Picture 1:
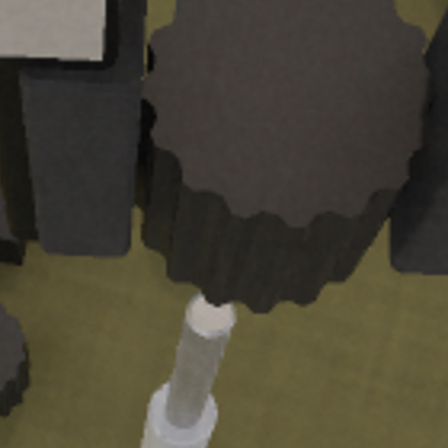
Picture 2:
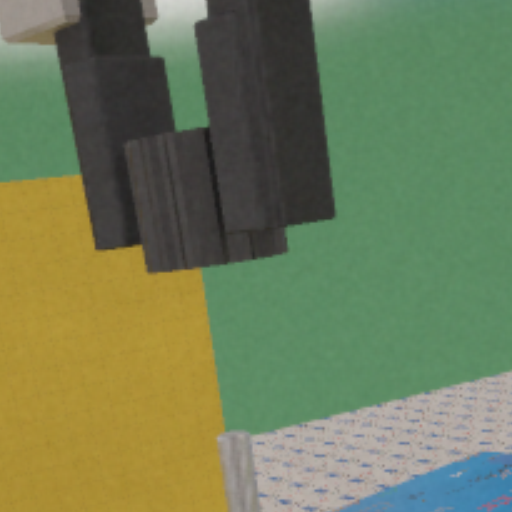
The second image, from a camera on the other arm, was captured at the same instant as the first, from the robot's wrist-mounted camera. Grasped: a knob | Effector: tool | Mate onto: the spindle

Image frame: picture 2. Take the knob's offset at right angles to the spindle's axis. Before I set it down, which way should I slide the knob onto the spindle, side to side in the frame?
Left
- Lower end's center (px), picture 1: (256, 196)
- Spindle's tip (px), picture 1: (211, 312)
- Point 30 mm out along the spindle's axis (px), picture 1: (237, 221)
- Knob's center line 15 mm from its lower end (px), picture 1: (276, 131)
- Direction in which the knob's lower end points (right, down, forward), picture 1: [0.00, 0.22, 0.97]
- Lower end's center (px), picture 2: (217, 262)
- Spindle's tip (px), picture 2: (232, 433)
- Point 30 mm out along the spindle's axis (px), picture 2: (211, 284)
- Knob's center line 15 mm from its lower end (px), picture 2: (205, 181)
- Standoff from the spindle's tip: 34.0 mm
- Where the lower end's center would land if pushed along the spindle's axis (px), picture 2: (242, 432)
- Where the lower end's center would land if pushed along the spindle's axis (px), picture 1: (222, 304)
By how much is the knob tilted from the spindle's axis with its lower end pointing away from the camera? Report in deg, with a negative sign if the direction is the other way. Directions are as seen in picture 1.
1
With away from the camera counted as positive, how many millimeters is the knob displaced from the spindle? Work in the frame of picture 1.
1.6 mm
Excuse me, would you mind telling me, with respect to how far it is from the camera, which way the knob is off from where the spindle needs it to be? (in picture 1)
Too far from the camera
